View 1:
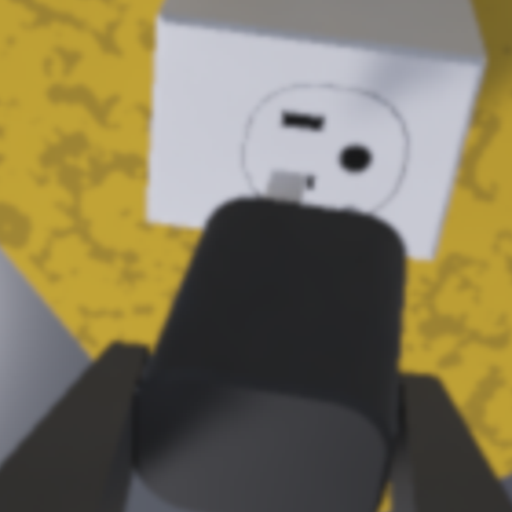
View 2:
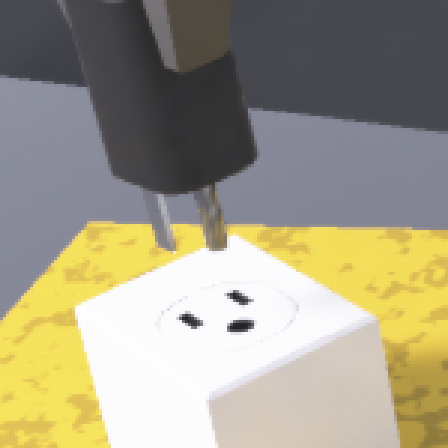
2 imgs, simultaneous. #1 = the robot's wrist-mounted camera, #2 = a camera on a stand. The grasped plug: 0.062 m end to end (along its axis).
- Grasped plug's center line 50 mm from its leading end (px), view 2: (148, 25)
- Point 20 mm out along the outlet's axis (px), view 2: (210, 237)
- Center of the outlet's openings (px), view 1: (325, 154)
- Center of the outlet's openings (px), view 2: (227, 316)
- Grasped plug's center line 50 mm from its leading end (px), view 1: (271, 399)
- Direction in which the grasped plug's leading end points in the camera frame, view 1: [0.17, -0.54, 0.82]
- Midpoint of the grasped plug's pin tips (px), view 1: (316, 210)
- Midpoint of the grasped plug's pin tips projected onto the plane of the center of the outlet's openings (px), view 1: (319, 159)
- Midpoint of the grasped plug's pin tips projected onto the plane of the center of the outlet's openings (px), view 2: (220, 316)
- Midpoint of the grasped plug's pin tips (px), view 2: (204, 243)
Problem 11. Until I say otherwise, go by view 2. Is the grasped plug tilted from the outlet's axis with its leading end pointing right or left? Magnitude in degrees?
Right, 2°
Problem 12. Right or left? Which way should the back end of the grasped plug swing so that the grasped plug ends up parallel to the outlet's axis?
Right
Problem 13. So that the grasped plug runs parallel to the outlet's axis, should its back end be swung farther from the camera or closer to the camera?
Closer
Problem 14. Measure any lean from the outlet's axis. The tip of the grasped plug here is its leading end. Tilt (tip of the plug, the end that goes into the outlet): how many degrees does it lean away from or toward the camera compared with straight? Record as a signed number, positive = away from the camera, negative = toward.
-5°
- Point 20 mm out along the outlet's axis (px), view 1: (322, 209)
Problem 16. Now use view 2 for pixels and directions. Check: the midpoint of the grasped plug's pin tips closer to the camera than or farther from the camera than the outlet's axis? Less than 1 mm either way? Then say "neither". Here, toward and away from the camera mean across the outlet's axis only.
neither
